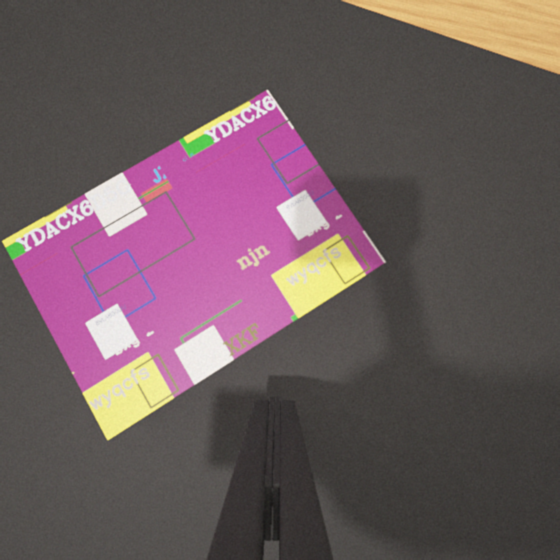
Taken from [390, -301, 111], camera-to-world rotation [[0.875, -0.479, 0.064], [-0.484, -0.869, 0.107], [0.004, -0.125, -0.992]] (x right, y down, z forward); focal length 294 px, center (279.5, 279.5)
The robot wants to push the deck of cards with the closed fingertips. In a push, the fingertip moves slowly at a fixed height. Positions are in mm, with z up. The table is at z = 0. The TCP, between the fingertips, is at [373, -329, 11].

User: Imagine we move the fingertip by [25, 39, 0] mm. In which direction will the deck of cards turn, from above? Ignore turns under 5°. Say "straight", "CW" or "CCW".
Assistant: CCW

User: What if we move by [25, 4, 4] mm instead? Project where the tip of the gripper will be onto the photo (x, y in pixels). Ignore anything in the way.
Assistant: [338, 370]
